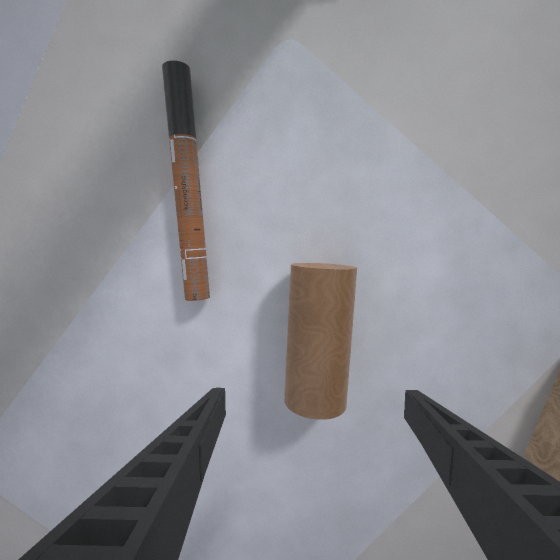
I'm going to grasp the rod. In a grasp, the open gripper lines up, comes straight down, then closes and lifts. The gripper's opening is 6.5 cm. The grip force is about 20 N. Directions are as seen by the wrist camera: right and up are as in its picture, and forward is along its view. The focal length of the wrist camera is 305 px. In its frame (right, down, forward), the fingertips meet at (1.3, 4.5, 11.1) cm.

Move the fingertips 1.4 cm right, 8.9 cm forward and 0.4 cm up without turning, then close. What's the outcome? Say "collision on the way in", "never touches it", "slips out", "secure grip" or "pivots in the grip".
secure grip
